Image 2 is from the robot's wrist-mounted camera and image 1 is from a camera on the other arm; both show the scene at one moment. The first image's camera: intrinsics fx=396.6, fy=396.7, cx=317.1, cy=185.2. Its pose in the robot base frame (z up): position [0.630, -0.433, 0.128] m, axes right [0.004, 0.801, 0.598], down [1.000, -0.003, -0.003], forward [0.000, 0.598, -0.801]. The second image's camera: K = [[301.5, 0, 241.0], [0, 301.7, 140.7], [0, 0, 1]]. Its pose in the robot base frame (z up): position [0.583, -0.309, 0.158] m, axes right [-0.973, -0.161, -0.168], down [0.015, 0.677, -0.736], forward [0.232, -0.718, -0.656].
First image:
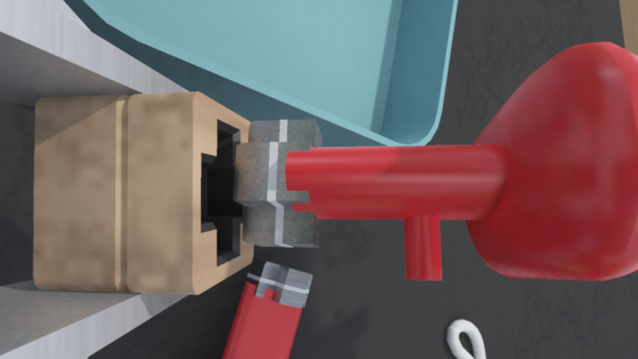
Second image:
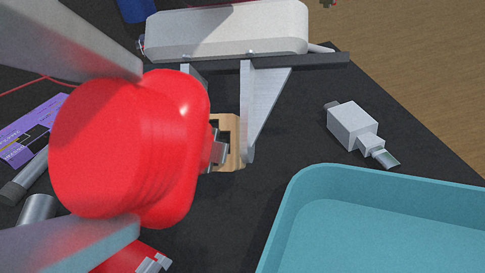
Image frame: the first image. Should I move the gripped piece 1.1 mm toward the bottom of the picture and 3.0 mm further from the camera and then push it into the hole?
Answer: No. That move goes the wrong way. Roll the gripped piece 11° anticlockwise, as seen from its tail end. Move the gripped piece 1.1 mm toward the bottom of the picture and 3.0 mm nearer to the camera. Then guide it straight in.

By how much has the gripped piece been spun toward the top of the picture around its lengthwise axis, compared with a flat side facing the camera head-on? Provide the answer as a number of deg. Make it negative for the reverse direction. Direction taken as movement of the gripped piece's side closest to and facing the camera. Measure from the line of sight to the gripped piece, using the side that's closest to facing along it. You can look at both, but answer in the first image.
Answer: +12

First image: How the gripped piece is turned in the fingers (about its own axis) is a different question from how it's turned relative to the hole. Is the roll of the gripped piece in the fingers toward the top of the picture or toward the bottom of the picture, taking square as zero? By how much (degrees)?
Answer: Up, 11°
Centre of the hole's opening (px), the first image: (229, 192)
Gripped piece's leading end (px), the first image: (253, 185)
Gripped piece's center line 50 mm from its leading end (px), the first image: (575, 184)
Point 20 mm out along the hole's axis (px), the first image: (354, 192)
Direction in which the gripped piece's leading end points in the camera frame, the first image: [-0.99, 0.00, 0.13]
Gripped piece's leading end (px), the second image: (207, 148)
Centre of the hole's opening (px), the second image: (207, 142)
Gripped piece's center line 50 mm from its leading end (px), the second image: (149, 148)
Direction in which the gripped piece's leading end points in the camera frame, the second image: [0.23, 0.03, 0.97]
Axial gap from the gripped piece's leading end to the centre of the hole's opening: 3.0 mm
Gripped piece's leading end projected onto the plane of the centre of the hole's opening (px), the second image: (210, 148)
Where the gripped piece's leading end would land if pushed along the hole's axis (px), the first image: (235, 185)
